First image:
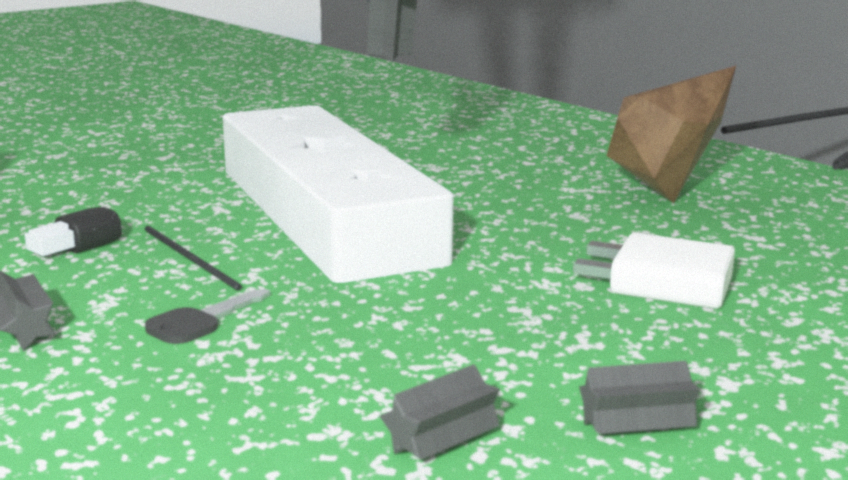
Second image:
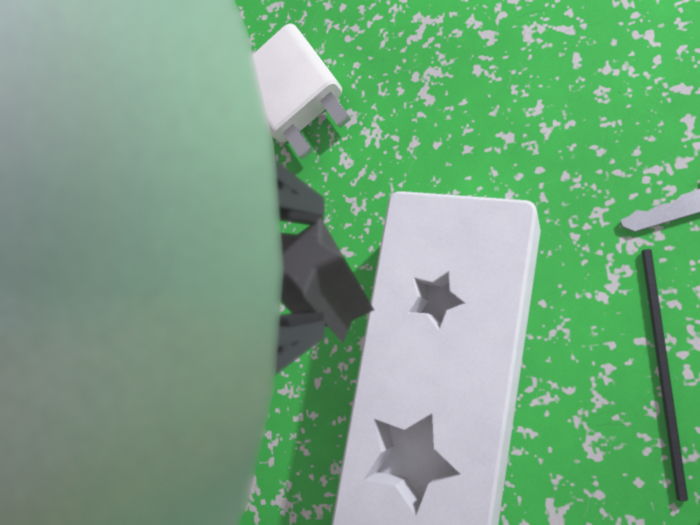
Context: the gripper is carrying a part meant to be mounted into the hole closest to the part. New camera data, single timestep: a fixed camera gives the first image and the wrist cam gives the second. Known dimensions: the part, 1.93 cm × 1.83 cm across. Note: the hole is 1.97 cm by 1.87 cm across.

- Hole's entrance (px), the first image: (368, 175)
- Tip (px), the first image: (387, 51)
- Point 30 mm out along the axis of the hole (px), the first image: (367, 105)
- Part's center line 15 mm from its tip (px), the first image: (390, 18)
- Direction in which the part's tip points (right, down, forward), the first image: [-0.09, 0.79, 0.60]
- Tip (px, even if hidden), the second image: (338, 309)
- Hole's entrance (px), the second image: (434, 298)
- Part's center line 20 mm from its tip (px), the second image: (314, 276)
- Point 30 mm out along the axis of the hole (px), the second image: (411, 287)
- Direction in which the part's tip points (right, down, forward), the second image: [0.25, 0.45, 0.86]
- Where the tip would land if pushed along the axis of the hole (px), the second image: (393, 322)
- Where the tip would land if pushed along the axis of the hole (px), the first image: (387, 165)
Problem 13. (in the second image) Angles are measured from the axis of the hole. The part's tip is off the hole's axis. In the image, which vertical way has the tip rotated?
Down
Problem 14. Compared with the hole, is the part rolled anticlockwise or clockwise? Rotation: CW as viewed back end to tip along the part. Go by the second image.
Anticlockwise
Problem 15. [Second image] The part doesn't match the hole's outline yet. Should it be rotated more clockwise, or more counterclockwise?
It should be rotated more clockwise.
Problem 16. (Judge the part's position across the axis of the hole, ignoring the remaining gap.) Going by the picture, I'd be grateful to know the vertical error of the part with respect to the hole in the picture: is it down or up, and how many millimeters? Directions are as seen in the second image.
Down, 12.4 mm
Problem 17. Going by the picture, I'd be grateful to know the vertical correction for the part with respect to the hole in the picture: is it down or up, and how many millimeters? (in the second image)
Up, 12.4 mm
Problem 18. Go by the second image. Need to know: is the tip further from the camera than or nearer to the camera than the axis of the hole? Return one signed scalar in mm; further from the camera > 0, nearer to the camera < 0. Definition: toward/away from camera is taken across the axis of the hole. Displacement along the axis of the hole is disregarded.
+11.3
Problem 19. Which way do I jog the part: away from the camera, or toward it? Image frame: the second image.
toward
